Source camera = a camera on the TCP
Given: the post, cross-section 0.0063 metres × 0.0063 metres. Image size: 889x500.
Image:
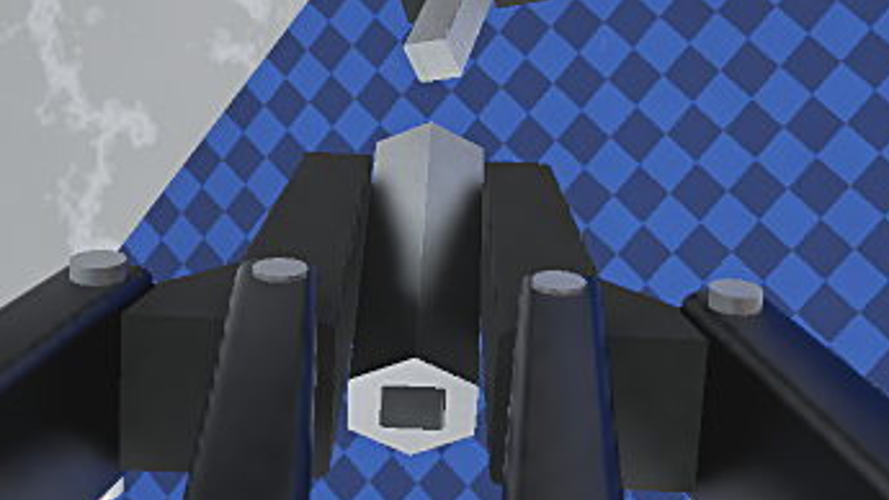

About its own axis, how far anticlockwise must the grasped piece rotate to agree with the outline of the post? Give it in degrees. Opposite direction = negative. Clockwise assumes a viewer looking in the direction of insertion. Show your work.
Across its leading end, its midline runs from (376, 164) to (481, 170)
Matched to the post, that would run from (380, 181) to (478, 153)
So it's rolled about 25° clockwise
=> 25

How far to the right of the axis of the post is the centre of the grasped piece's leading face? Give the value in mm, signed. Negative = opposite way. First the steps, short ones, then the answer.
Leading end at (428, 167), post at (432, 60)
Gap along the axis ≈ 18.0 mm
Pushed straight on, it lands at (465, 77)
Its miss has a component of 37.2 px to the right
Scale that way ≈ 7.44 px/mm
Offset = 37.2 / 7.44 = 5.0 mm
=> 5.0

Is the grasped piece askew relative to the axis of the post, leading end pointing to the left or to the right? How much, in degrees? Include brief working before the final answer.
Leading end at (428, 167)
30 mm back along its center line: (416, 351)
If it were straight, that would be at (352, 353)
The difference has a component of 57.3 px to the right
At about 9.28 px/mm, that's 57.3 / 9.28 = 6.2 mm
Its rear end leans asin(6.2 / 30) = 12° that way, so its leading end points to the left
=> Left, 12°

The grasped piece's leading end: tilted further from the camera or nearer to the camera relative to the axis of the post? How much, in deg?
Further, 7°
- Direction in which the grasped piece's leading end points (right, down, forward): [0.01, -0.59, 0.81]
